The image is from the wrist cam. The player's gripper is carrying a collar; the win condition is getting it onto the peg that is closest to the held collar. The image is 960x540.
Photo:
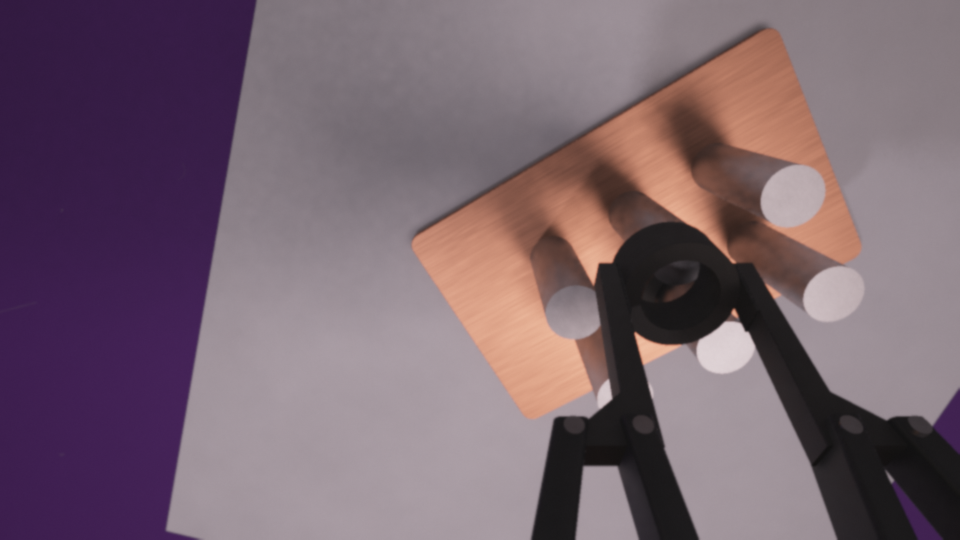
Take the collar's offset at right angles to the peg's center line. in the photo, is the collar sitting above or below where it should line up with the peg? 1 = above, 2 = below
2
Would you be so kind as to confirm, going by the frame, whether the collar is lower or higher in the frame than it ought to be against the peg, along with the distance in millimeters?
Lower, 2.8 mm
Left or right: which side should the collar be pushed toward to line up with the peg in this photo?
right
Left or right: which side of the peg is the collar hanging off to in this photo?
left
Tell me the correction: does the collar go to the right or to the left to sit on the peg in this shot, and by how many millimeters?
To the right, 7.0 millimeters
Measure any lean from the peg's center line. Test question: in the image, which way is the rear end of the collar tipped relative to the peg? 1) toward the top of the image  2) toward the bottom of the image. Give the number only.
2
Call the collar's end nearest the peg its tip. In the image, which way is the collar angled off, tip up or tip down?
Tip up
